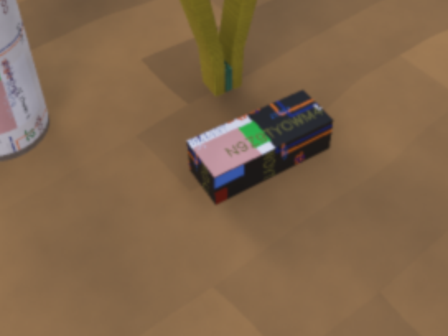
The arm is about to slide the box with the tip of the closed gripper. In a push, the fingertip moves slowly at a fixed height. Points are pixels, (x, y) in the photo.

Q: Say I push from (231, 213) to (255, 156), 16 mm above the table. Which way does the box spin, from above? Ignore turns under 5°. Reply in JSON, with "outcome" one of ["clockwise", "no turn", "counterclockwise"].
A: {"outcome": "clockwise"}
